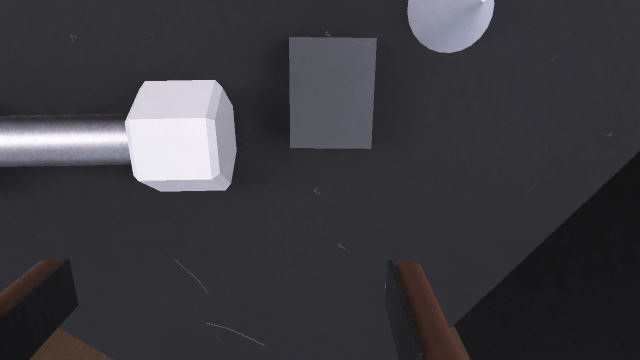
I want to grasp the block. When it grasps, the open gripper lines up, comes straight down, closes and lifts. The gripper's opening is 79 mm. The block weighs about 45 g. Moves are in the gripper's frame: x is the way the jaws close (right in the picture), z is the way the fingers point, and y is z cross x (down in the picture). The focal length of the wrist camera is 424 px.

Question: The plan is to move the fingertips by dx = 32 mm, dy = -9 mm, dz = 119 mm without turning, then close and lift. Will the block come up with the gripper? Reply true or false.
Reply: true

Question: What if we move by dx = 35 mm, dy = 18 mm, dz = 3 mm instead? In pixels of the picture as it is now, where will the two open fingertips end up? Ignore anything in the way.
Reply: [218, 333] and [506, 334]

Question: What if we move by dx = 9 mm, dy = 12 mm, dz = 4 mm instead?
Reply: [123, 314] and [414, 315]
